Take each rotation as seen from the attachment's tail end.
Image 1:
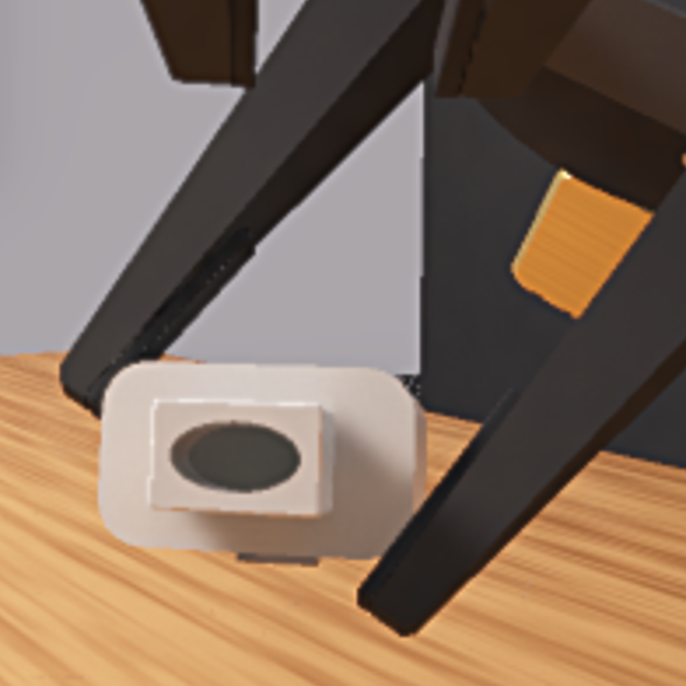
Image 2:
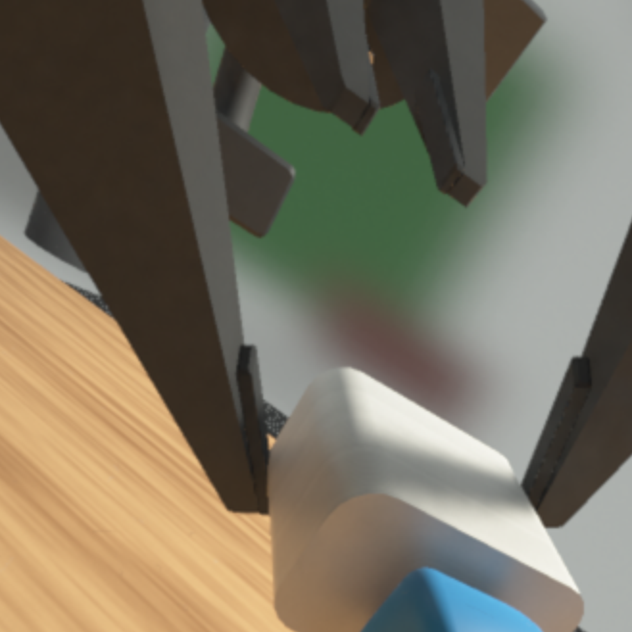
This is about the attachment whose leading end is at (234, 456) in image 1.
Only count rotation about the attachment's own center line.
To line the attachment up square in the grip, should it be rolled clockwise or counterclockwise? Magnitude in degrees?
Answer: 31° counterclockwise

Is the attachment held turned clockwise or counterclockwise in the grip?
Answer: Clockwise
